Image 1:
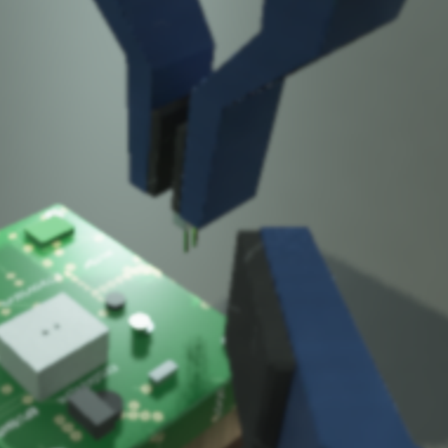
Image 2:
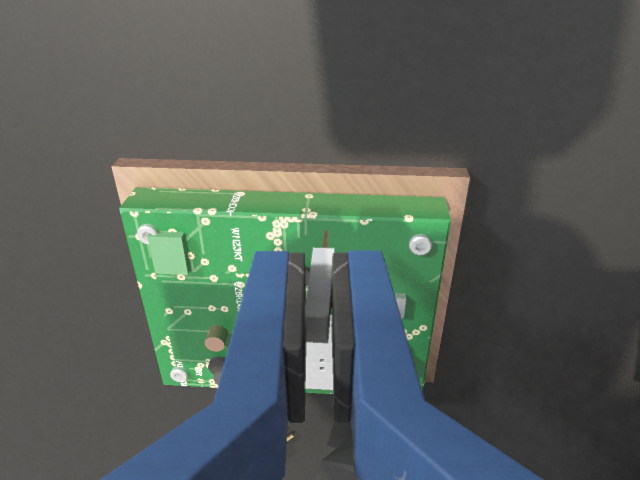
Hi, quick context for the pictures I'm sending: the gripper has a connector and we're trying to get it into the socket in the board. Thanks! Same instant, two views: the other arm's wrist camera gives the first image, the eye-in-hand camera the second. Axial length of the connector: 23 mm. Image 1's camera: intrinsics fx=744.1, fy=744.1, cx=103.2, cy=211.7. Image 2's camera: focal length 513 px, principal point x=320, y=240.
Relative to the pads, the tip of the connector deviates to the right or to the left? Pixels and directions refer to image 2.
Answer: right
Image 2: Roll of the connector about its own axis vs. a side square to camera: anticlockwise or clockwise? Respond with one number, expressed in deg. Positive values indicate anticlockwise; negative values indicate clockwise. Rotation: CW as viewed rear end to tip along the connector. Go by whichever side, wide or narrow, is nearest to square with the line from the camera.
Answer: 5
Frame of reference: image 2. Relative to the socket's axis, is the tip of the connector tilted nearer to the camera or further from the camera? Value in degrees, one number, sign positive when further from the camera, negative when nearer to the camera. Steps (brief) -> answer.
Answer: If it were straight, the connector would be seen about 33° from end-on
It's seen about 37° from end-on
Its rear end leans 37 - 33 = 4° further from the camera, so its tip points nearer to the camera
Answer: -4
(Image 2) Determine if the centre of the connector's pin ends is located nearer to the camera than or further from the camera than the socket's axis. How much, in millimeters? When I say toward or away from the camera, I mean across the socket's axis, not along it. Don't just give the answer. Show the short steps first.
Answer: Image 2: tip at x=326, y=237, socket at x=322, y=365
Image 1: tip at x=190, y=248, socket at x=51, y=329
Let g be the gap along the axis, d the offset away from image 2's camera, and s the offset to the right in image 2
s ≈ -1.6 mm
In image 2 it looks -22.5 mm out along the axis: 0.74 g + 0.68 d + 0.01 s = -22.5
In image 1 it looks 14.5 mm out along the axis: 0.74 g - 0.35 d - 0.58 s = 14.5
Solving: g = 1.8 mm, d = -35.0 mm
Answer: nearer, 35.0 mm
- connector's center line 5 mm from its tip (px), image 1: x=190, y=229
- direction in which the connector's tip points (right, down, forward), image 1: [0.05, 0.81, 0.58]
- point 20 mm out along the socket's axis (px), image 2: x=315, y=444
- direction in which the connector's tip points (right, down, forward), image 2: [0.07, -0.60, 0.79]
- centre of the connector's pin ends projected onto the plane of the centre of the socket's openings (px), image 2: x=326, y=232
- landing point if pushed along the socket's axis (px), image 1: x=189, y=255
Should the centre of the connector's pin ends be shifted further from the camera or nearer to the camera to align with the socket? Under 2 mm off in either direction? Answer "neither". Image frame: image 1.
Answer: nearer
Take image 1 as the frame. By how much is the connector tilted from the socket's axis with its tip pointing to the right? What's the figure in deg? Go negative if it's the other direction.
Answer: 3
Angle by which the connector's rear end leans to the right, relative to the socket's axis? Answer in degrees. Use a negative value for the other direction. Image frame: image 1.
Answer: -3
